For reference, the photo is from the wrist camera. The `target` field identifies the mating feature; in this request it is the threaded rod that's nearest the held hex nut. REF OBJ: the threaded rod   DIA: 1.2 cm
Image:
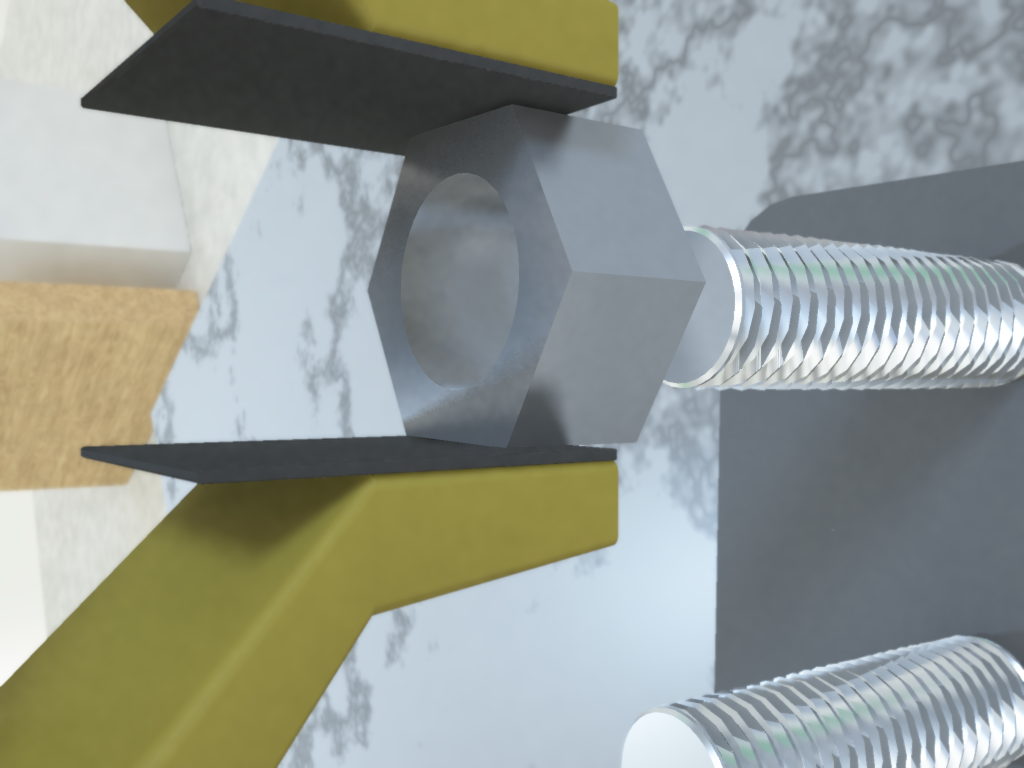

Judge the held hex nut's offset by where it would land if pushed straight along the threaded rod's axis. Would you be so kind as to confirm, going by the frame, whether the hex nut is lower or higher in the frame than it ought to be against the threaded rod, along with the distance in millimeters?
Higher, 0.7 mm

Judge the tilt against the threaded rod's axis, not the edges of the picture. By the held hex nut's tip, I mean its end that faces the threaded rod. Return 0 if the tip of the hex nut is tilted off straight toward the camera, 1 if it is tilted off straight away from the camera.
1

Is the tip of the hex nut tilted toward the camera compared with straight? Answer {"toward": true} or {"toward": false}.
{"toward": false}
